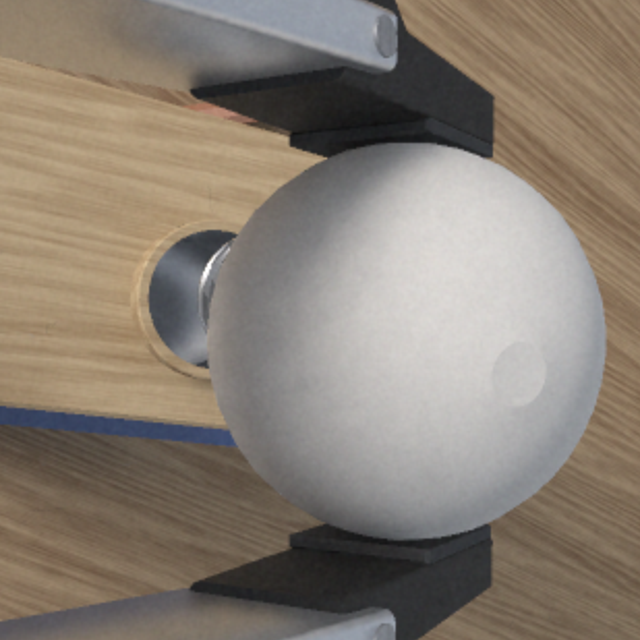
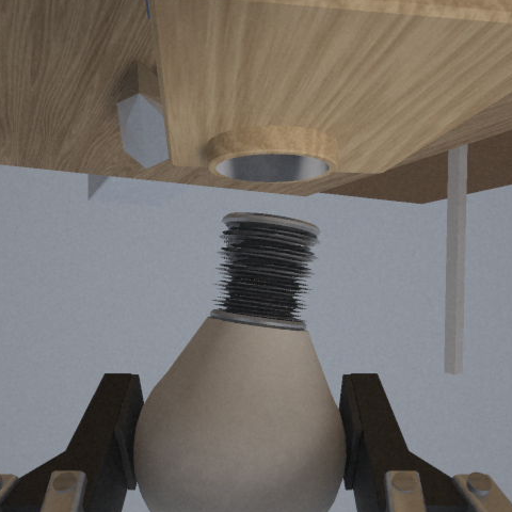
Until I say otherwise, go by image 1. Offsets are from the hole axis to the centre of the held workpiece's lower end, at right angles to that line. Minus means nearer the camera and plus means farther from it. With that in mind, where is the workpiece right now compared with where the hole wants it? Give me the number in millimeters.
+4.1 mm

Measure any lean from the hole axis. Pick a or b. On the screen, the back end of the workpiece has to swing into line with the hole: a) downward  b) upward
b

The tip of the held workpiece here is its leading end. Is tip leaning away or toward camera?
away

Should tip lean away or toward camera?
toward
